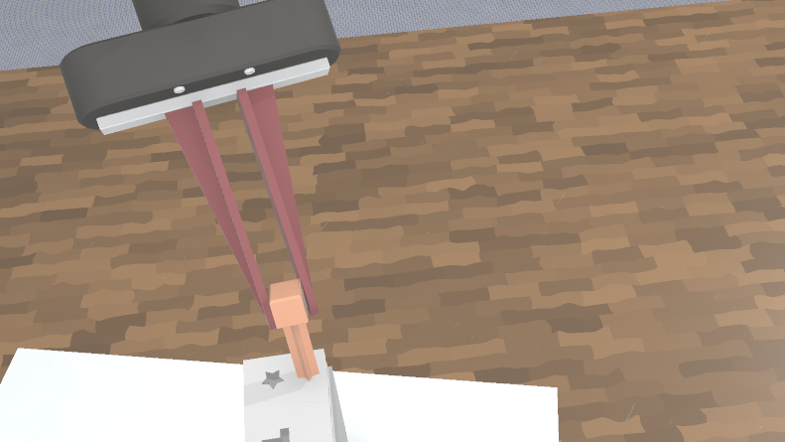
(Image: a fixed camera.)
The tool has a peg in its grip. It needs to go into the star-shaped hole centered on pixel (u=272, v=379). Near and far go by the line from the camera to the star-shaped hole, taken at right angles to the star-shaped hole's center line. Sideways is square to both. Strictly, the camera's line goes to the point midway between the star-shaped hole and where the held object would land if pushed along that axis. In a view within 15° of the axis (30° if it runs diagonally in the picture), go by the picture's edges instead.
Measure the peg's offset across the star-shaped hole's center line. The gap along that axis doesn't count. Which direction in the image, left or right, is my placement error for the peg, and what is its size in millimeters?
Right, 18.3 mm
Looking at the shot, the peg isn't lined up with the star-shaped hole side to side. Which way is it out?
Right
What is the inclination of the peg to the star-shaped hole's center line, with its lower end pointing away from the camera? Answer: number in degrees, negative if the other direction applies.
-17.9
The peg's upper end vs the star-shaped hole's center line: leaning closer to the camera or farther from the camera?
farther
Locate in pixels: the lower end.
(308, 373)
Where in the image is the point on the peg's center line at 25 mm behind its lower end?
(298, 337)
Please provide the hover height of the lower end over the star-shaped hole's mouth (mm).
1.8
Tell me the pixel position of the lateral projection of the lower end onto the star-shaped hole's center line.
(272, 377)
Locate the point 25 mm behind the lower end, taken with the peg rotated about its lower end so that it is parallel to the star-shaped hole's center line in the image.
(301, 348)
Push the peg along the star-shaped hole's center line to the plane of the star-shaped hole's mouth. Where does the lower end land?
(309, 375)
